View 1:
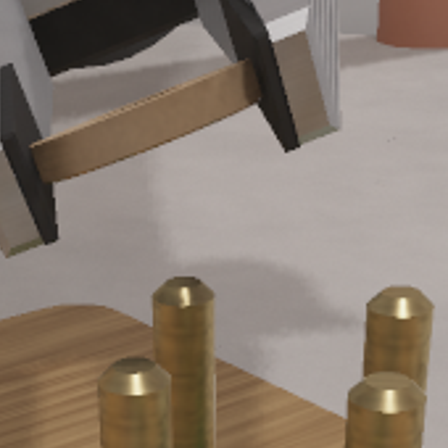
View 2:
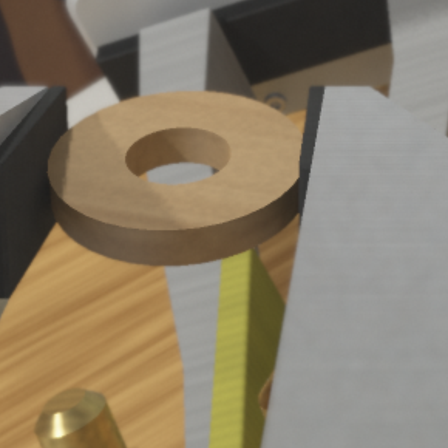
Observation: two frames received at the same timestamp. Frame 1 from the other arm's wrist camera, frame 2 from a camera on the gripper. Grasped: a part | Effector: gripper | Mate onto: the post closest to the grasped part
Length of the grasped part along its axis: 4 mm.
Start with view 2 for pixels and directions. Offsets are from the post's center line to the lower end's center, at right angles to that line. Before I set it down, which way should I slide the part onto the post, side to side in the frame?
Right

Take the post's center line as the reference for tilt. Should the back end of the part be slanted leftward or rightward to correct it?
It should be slanted leftward.

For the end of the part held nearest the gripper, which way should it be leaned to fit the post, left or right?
left

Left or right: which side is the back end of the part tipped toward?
Right

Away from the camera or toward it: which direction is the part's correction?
Away from the camera.

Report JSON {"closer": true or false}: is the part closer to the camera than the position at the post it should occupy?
{"closer": true}

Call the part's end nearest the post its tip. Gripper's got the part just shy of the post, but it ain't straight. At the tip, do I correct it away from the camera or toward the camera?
Toward

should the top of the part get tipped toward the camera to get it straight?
no
